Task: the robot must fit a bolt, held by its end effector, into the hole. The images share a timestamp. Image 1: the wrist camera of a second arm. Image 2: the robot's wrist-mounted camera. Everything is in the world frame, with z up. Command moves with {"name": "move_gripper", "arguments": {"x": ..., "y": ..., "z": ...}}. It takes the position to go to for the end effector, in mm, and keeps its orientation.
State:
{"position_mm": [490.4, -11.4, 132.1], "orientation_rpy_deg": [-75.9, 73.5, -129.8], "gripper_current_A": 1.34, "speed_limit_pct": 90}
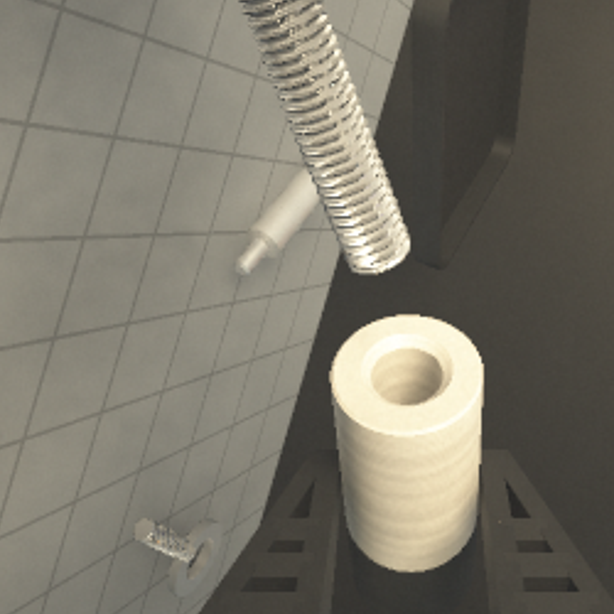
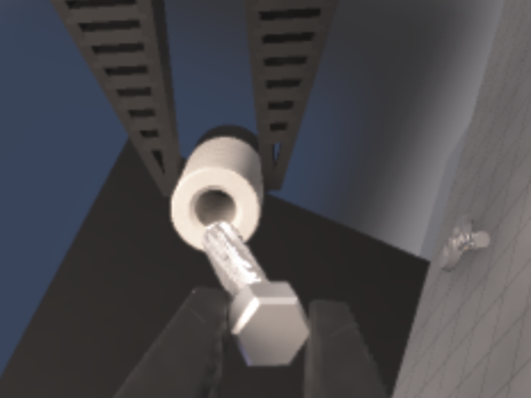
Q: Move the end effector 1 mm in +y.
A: {"name": "move_gripper", "arguments": {"x": 490.4, "y": -10.4, "z": 132.1}}

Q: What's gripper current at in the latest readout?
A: 1.34 A
